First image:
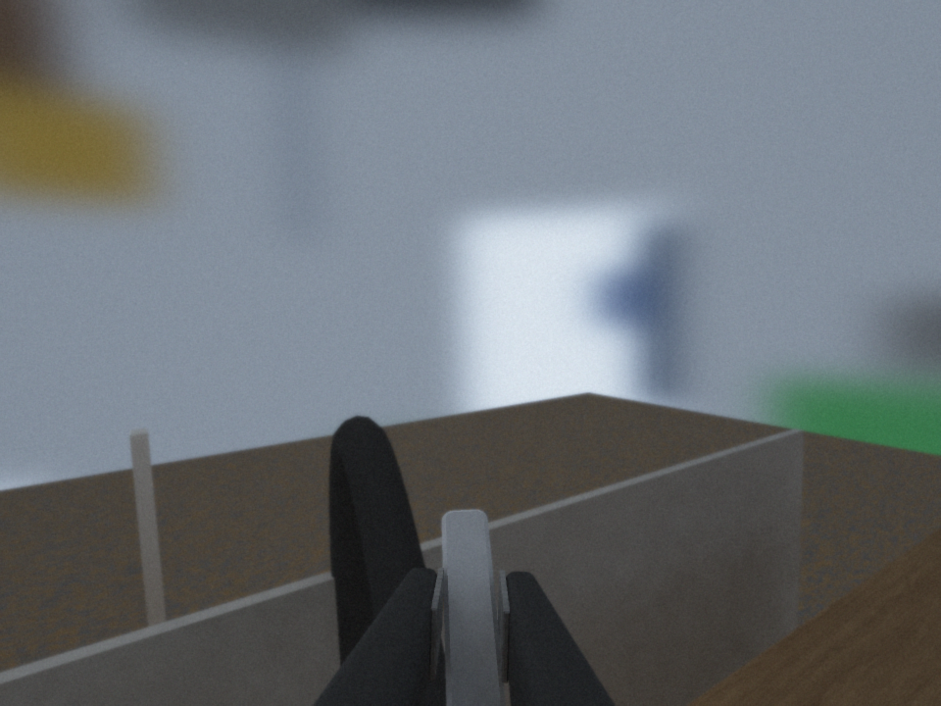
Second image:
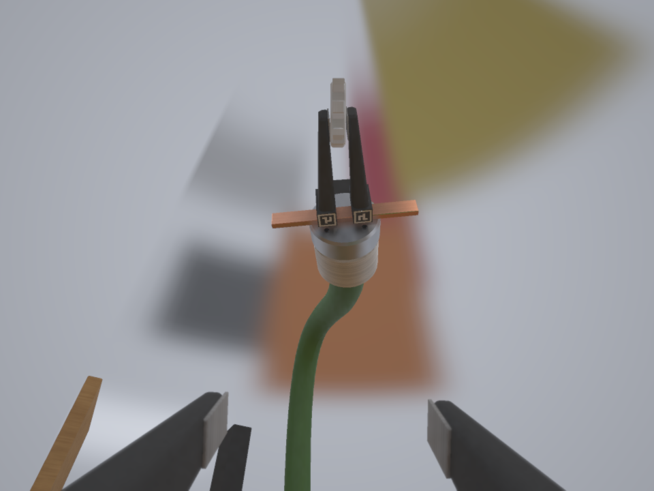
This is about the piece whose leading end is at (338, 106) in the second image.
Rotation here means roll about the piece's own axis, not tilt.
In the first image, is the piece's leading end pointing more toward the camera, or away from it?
away
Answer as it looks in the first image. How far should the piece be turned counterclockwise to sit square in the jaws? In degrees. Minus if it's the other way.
-6
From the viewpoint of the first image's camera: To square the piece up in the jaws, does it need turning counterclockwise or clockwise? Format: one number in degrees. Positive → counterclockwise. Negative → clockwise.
-6
